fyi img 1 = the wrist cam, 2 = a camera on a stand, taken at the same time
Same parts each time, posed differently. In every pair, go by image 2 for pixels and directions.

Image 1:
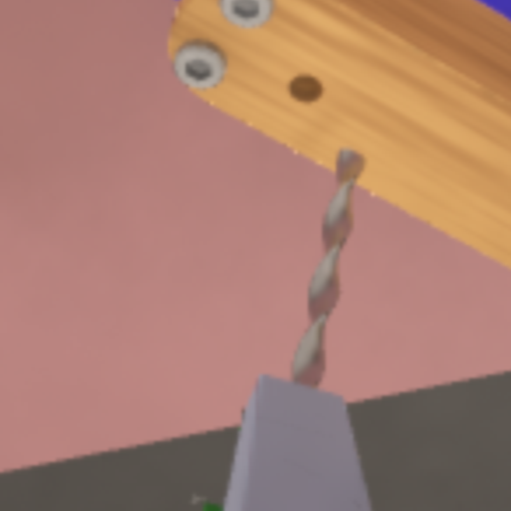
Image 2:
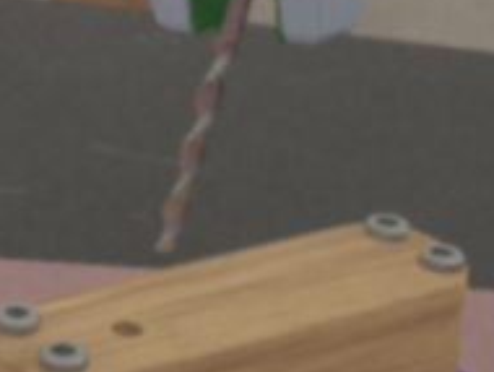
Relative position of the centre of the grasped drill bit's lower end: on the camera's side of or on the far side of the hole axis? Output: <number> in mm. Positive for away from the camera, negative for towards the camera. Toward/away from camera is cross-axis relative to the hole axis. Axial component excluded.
5.3
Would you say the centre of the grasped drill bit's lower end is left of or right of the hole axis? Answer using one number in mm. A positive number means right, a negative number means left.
4.0
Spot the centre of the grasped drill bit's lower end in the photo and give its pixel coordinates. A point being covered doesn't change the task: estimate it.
x=164, y=247
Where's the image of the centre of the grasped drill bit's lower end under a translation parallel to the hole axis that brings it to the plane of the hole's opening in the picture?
x=159, y=312

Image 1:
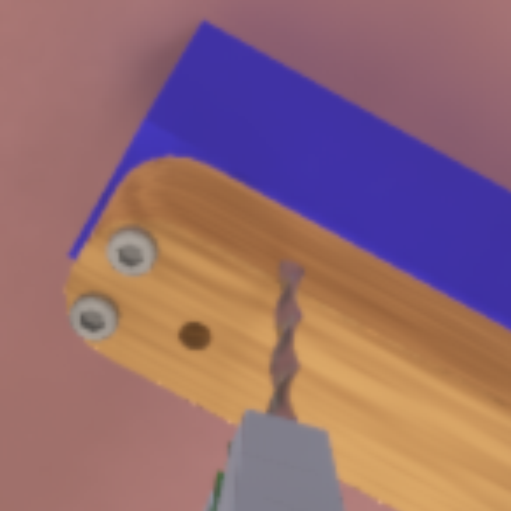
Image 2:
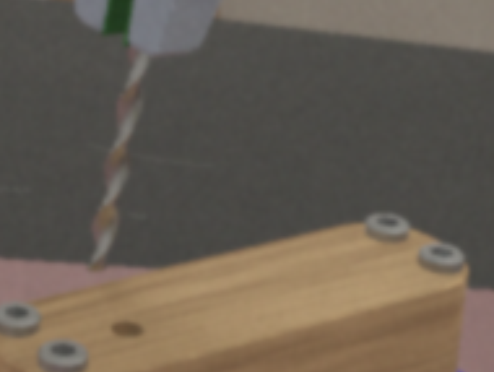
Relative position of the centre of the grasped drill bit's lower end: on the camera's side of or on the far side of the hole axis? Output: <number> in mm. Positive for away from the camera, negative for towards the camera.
15.9
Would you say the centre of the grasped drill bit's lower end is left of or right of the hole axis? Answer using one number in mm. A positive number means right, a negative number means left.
-4.6
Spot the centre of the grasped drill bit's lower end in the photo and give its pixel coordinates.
x=96, y=269
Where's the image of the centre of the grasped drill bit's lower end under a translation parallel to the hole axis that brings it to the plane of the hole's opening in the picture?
x=96, y=271

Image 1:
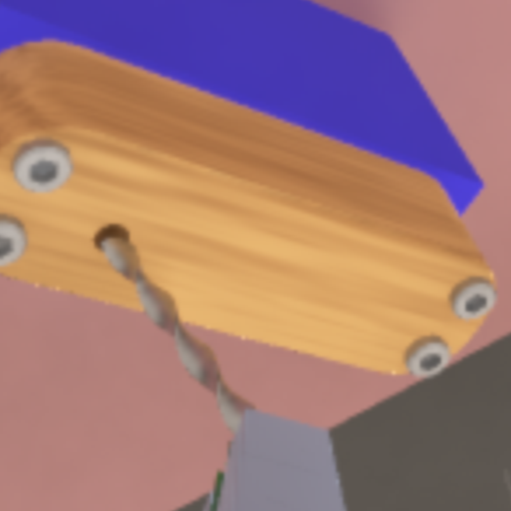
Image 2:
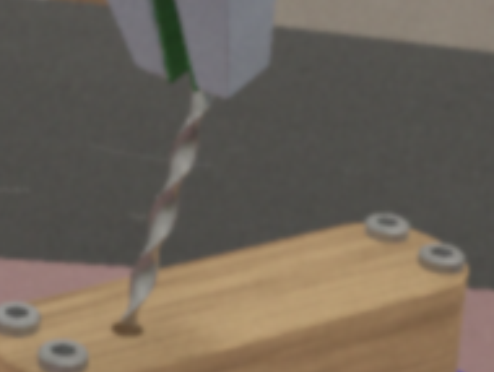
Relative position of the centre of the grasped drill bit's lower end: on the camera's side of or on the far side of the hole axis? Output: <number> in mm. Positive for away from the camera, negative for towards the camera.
0.1
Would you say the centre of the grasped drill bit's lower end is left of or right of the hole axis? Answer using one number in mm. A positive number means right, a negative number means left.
0.1
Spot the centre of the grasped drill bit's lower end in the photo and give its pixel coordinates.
x=128, y=323
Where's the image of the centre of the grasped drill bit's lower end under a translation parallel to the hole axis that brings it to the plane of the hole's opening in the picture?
x=128, y=329
